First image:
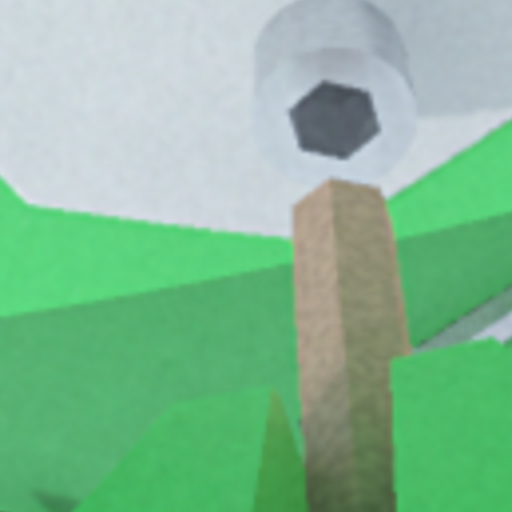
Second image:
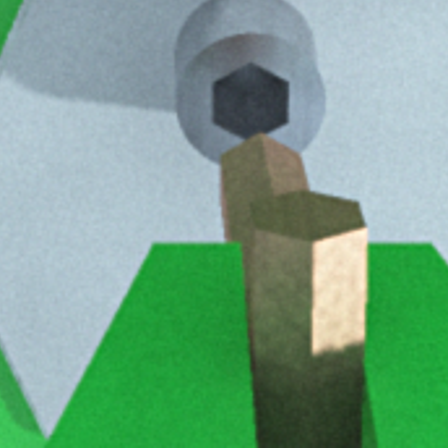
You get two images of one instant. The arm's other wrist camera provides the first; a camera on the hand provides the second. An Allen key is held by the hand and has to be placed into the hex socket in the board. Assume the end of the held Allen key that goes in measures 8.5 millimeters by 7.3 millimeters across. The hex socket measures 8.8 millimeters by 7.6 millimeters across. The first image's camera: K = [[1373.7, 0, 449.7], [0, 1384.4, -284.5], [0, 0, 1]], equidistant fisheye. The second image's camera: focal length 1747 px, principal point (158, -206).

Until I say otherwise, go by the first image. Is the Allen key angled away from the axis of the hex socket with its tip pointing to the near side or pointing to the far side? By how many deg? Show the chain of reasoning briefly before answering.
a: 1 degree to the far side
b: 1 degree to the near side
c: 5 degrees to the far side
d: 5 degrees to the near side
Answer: If it were straight, the Allen key would be seen about 35° from end-on
It's seen about 40° from end-on
Its tail end leans 40 - 35 = 5° to the far side, so its tip points to the near side
Answer: d
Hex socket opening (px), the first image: (334, 121)
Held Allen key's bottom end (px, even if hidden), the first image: (341, 212)
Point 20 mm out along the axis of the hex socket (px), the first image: (346, 252)
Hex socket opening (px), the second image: (250, 102)
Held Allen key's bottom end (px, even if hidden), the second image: (259, 174)
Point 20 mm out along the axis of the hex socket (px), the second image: (262, 203)
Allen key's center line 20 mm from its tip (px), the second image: (278, 273)
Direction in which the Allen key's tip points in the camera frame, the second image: [-0.02, -0.18, 0.98]
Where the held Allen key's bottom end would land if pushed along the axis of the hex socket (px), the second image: (251, 103)
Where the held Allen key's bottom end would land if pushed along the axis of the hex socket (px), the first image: (333, 120)
